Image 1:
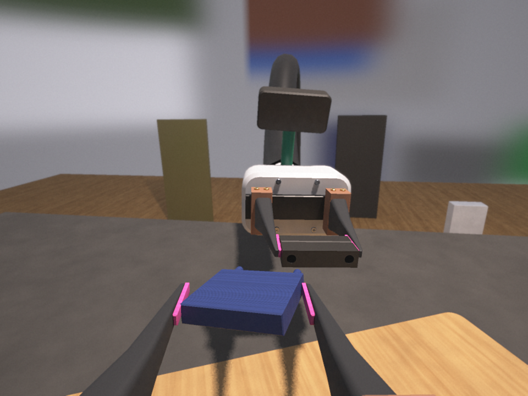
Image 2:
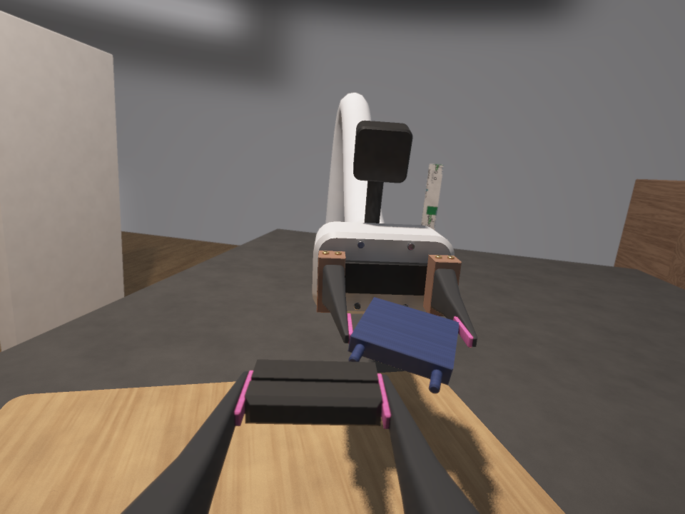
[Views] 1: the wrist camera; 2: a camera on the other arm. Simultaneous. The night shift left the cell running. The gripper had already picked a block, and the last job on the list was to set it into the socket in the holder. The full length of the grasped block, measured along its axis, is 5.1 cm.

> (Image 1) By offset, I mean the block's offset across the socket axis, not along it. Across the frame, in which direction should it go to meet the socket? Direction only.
right
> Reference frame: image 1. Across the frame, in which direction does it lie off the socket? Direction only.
left
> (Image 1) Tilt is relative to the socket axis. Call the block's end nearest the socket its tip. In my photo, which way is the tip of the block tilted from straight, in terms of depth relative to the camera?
Away from the camera
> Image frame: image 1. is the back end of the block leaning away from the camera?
no
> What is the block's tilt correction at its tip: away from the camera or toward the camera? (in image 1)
The tip needs 12.2° toward the camera.
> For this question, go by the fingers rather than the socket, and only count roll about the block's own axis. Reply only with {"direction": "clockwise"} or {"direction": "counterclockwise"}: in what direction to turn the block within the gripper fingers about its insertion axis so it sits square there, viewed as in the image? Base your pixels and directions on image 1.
{"direction": "clockwise"}
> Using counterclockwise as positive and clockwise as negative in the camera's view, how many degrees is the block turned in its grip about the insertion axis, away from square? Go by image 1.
+5.8°
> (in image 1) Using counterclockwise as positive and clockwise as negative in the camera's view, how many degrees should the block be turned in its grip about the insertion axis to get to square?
-5.8°
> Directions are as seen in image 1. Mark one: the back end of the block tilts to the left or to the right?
left
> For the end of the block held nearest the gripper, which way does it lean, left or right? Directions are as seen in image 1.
left
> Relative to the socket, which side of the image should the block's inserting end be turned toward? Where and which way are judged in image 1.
Left
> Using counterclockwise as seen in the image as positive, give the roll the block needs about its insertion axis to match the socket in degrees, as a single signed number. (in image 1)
-7.0
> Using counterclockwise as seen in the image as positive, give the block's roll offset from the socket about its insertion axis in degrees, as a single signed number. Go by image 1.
7.0
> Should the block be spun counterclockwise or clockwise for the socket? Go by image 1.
Clockwise
